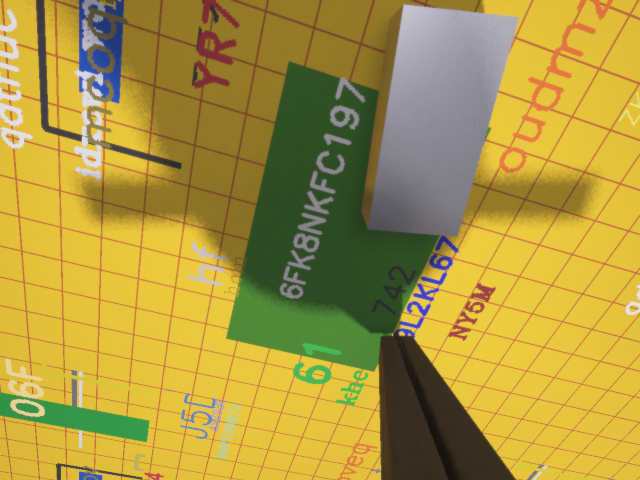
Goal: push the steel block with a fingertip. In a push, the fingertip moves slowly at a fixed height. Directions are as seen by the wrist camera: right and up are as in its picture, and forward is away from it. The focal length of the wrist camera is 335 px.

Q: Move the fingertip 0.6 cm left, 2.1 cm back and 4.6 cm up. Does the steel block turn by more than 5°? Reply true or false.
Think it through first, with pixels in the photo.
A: The push goes from (394, 346) to (389, 189).
In the photo, it goes mostly up.
The center of mass is at (425, 132).
The push's line passes left of the center of mass.
Pushing up, left of the center of mass, turns it clockwise.
Answer: true
